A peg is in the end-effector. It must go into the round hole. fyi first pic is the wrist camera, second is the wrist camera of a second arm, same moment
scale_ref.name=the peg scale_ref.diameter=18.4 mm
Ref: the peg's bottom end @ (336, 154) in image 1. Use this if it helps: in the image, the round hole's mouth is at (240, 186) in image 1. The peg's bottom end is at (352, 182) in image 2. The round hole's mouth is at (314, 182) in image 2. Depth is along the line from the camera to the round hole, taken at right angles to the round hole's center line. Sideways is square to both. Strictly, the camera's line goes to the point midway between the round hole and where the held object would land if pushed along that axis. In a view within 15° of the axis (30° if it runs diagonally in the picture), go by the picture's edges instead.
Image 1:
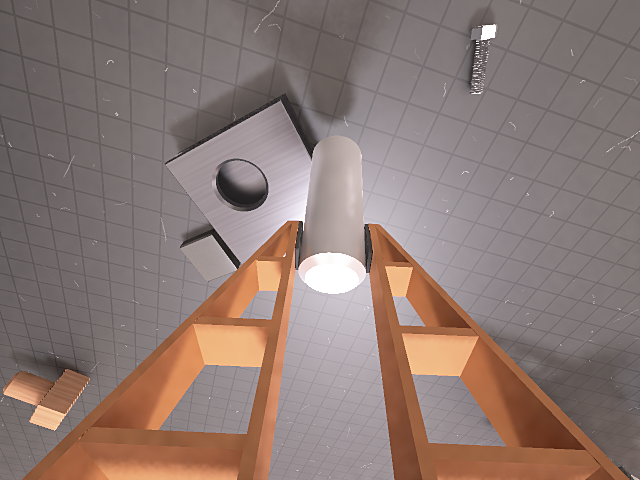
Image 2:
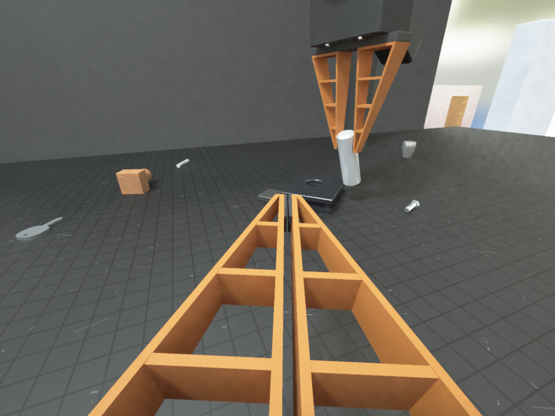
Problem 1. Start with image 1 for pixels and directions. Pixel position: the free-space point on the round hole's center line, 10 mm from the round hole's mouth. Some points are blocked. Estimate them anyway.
(234, 196)
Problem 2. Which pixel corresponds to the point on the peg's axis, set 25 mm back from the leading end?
(335, 198)
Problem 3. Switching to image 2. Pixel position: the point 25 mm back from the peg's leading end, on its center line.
(349, 162)
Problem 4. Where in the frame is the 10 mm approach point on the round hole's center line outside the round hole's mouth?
(314, 174)
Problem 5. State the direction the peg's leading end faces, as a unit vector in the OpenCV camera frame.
[0.27, 0.79, 0.54]
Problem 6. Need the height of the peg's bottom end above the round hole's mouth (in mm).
6.7
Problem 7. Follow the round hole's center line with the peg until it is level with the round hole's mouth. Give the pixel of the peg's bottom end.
(351, 188)
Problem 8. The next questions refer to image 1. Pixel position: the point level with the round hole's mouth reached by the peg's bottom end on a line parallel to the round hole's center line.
(336, 148)
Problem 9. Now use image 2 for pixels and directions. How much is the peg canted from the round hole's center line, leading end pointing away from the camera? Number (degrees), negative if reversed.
13
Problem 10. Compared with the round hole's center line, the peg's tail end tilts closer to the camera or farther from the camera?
closer
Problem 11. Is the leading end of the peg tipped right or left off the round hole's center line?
right
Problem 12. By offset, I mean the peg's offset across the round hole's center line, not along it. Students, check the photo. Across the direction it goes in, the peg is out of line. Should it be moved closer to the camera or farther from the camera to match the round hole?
Farther
